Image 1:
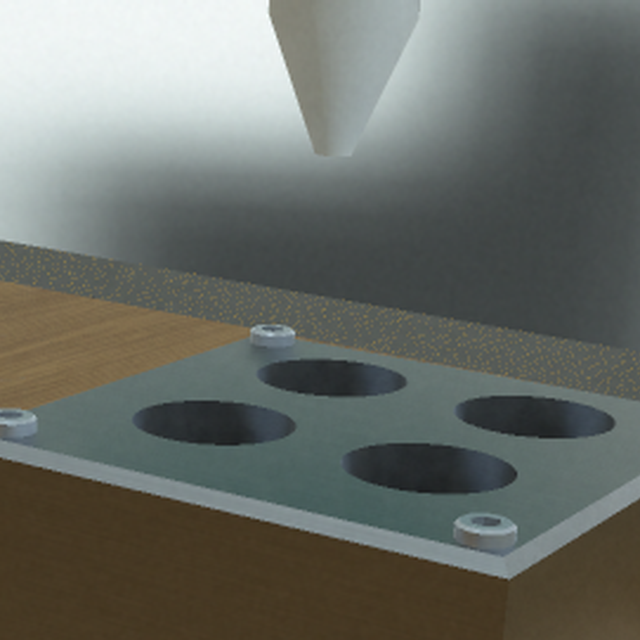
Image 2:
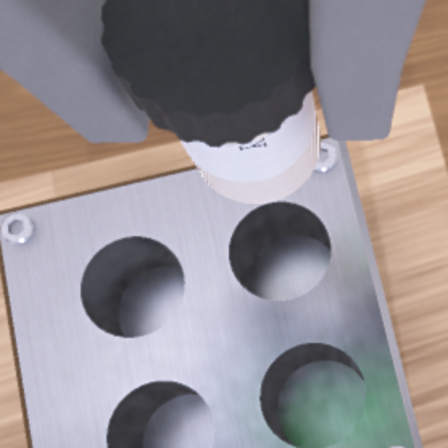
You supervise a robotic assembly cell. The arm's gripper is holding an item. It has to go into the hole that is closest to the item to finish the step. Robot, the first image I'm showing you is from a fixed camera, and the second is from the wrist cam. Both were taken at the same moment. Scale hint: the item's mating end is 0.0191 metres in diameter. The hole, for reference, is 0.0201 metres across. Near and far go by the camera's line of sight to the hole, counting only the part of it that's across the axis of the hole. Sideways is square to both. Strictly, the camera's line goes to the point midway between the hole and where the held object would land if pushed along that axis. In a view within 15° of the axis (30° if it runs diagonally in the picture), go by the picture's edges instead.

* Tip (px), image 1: (333, 154)
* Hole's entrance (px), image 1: (331, 377)
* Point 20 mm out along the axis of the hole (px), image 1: (342, 225)
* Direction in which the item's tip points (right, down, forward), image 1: [-0.04, 0.93, 0.36]
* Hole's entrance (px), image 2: (279, 250)
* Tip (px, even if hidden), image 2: (271, 181)
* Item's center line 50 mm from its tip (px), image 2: (216, 38)
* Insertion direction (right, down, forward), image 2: [-0.02, 0.24, 0.97]
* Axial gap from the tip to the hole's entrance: 28 mm
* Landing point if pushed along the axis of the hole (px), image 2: (292, 228)
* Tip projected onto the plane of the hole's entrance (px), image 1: (318, 368)
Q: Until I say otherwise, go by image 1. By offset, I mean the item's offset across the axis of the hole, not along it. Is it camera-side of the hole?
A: No.
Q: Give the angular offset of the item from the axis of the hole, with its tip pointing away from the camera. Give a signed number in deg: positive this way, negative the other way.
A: -1
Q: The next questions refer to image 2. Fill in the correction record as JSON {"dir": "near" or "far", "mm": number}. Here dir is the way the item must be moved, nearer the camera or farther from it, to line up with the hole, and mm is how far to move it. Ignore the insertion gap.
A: {"dir": "near", "mm": 3}
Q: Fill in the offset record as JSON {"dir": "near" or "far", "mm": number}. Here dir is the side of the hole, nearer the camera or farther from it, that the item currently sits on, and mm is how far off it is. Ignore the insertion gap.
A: {"dir": "far", "mm": 3}
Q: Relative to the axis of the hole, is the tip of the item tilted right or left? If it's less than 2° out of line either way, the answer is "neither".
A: neither
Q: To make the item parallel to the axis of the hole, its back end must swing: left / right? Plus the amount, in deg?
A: Left, 1°
